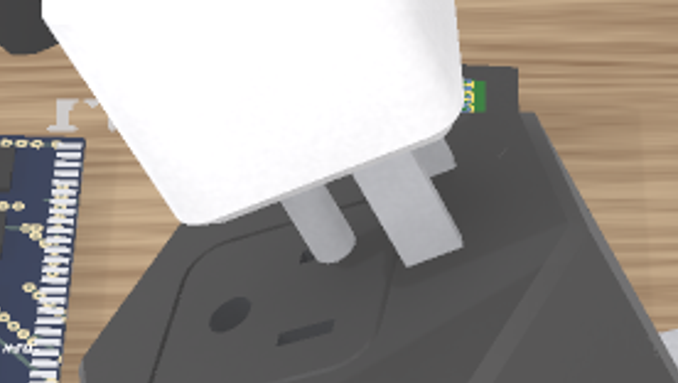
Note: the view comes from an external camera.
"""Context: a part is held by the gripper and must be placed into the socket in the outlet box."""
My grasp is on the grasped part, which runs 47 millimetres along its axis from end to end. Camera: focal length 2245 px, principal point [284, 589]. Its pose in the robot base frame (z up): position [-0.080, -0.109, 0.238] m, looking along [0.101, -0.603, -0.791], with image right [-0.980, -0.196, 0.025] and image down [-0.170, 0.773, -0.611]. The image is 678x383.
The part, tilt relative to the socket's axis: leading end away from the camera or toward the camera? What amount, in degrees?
4.7° away
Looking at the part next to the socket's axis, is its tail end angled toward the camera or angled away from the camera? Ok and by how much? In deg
4.7° toward
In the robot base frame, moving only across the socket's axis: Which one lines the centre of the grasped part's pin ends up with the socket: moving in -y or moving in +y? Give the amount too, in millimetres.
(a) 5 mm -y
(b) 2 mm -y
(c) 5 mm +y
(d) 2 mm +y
c
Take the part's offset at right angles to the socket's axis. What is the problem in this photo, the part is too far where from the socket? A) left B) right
B
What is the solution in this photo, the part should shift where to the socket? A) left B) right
A
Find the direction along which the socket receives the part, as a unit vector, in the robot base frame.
[-0.52, 0.00, -0.86]
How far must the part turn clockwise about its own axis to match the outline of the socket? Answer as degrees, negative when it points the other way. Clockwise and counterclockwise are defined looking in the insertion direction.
+11.8
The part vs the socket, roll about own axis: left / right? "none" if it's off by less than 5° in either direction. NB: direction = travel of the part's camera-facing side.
right
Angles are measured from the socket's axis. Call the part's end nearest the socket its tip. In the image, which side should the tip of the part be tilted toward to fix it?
Right
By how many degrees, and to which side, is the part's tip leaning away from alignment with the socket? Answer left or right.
1.8 degrees, left
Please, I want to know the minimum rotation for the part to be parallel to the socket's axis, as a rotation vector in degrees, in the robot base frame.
[3, 4, -2]
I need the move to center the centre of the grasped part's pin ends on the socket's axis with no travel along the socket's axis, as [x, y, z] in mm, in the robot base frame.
[11.3, 5.3, -6.8]
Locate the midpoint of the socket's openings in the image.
[276, 302]
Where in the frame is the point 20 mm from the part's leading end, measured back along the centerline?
[306, 92]
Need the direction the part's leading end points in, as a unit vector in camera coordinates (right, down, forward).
[0.43, 0.58, 0.69]
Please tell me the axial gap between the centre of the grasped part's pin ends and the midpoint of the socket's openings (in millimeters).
1
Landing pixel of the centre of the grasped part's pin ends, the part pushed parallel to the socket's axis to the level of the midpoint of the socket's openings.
[392, 238]
